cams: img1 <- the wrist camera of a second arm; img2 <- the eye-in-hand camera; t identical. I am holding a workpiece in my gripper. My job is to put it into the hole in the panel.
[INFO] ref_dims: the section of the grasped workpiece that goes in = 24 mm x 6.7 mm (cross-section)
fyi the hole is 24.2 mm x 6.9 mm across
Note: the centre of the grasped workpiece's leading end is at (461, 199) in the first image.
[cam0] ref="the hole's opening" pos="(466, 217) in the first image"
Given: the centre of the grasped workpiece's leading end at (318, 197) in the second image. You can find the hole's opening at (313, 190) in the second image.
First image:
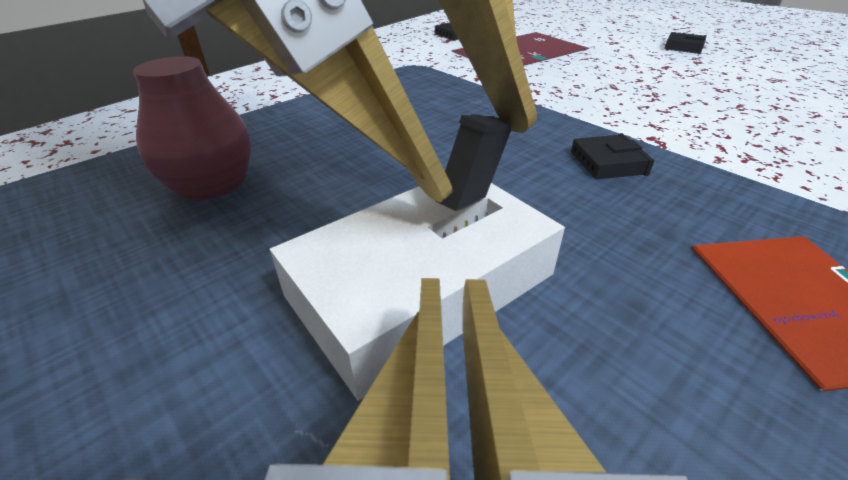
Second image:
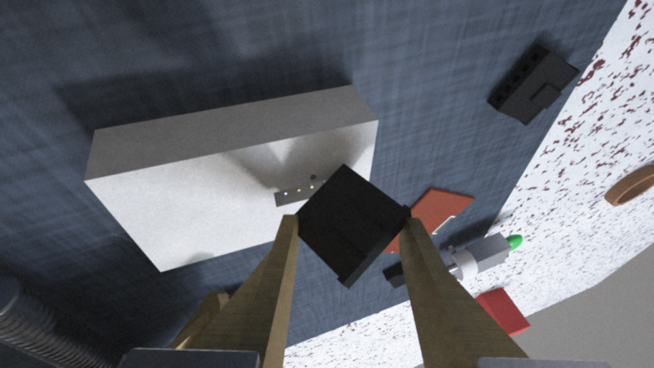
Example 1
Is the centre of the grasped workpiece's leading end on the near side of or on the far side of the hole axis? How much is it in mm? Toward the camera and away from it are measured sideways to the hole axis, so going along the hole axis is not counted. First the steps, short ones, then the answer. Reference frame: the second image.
The second image: leading end at (318, 197), hole at (313, 190)
The first image: leading end at (461, 199), hole at (466, 217)
Let g be the gap along the axis, d the offset away from the second image's camera, and s the offset to the right in the second image
s ≈ 0.6 mm
In the second image it looks 2.3 mm out along the axis: 0.78 g + 0.63 d = 2.3
In the first image it looks 5.0 mm out along the axis: 0.81 g - 0.32 d + 0.5 s = 5.0
Solving: g = 4.9 mm, d = -2.4 mm
Answer: near side, 2.4 mm
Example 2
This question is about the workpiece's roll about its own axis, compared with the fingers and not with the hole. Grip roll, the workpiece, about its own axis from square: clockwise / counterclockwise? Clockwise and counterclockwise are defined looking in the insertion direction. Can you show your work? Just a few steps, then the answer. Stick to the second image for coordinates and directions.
Across its leading end, its midline runs from (289, 226) to (345, 168)
Square in the fingers, that would run from (285, 218) to (347, 177)
So it's rolled about 23° counterclockwise
Answer: counterclockwise
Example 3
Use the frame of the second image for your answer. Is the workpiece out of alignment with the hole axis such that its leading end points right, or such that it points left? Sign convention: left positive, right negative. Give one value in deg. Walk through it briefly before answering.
Leading end at (318, 197)
20 mm back along its center line: (368, 239)
If it were straight, that would be at (342, 254)
The difference has a component of 29.7 px right
At about 3.85 px/mm, that's 29.7 / 3.85 = 7.7 mm
Its tail end leans asin(7.7 / 20) = 23° that way, so its leading end points left
Answer: 23
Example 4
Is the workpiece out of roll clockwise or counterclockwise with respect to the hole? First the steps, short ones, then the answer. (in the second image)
Across its leading end, its midline runs from (289, 226) to (345, 168)
Matched to the hole, that would run from (285, 219) to (347, 177)
So it's rolled about 22° counterclockwise
Answer: counterclockwise
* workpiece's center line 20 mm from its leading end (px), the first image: (485, 134)
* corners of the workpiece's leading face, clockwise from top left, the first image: (434, 201), (466, 189), (485, 198), (455, 211)
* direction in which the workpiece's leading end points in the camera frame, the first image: [-0.29, 0.87, 0.39]
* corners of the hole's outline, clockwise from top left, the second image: (273, 192), (350, 173), (349, 188), (276, 207)
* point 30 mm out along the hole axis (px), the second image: (348, 276)
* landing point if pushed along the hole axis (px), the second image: (313, 185)
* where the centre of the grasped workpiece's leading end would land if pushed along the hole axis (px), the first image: (461, 213)
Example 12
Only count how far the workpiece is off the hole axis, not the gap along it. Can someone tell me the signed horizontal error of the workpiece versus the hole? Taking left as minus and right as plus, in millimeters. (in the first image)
-1.6 mm
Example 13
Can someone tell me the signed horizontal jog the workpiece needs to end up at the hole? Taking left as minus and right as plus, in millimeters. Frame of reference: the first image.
+1.6 mm
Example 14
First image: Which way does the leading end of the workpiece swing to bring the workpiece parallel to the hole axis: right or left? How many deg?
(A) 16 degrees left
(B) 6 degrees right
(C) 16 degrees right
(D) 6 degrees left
C
